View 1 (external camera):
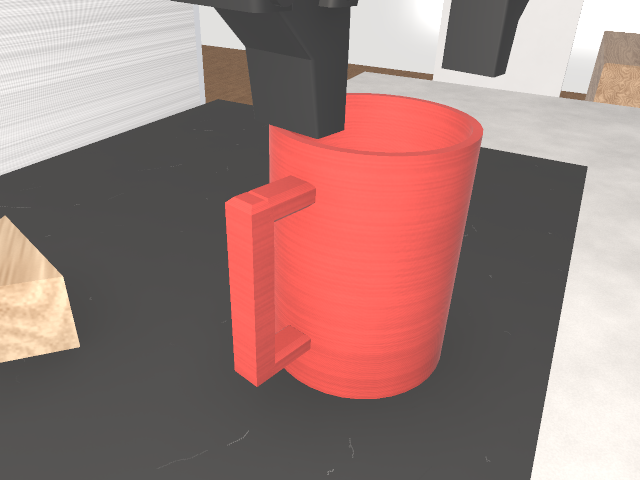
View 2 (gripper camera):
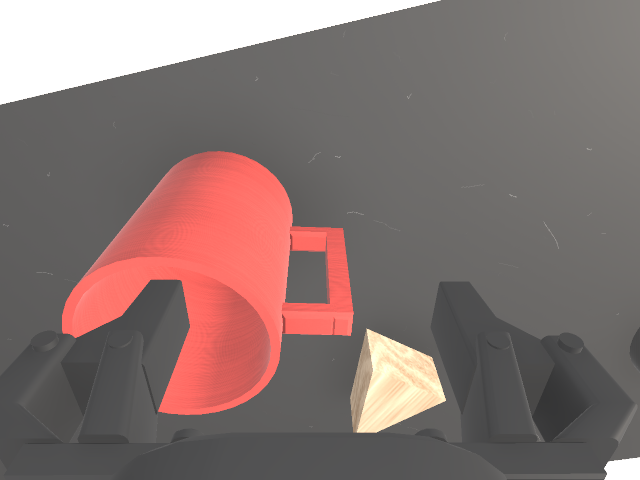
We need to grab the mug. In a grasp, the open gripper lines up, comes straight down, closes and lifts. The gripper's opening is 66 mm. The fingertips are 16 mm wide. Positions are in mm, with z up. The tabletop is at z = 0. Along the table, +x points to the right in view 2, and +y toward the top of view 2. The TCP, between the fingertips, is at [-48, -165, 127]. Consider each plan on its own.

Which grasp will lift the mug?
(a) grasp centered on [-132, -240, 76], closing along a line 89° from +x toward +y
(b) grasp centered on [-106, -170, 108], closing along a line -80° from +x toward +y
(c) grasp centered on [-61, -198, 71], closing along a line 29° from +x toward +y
(c)
